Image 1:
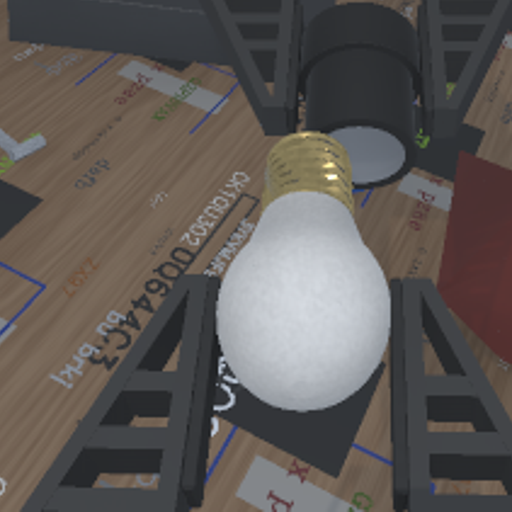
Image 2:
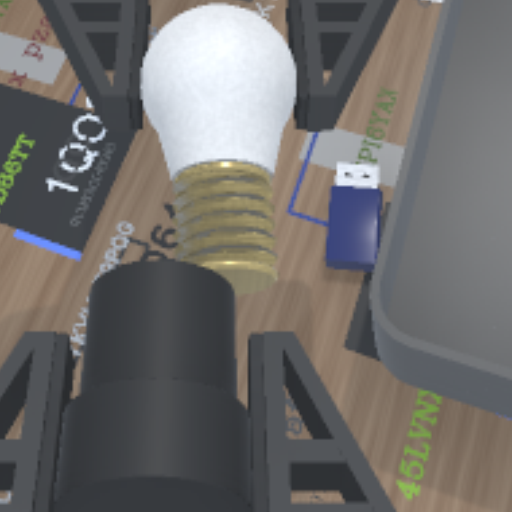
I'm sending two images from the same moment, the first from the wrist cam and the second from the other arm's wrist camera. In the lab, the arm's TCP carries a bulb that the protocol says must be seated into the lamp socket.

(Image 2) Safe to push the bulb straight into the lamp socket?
No. Swing the bulb's rear end 2.3 deg to the right and 12.9 deg further from the camera, pivoting on its leading end. Move the bulb 8.2 mm to the left and 0.6 mm further from the camera. Then slide it straight in.
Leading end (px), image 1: (308, 163)
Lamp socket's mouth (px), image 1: (359, 155)
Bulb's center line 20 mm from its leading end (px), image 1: (305, 259)
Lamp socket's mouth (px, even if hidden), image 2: (162, 297)
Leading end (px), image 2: (226, 282)
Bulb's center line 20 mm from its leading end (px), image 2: (220, 138)
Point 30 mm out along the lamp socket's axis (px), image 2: (170, 111)
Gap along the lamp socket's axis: 1.8 mm
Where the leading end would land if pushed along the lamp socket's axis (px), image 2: (226, 295)
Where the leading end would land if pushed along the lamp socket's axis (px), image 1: (309, 153)
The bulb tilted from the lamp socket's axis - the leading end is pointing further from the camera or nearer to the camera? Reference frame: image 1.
Further
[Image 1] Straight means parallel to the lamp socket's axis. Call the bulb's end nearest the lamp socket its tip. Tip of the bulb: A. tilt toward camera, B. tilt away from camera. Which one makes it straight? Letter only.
A
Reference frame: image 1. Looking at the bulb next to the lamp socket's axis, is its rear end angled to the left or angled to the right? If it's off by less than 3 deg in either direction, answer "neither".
neither
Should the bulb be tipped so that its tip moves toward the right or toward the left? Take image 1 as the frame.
Its tip should move toward the right.
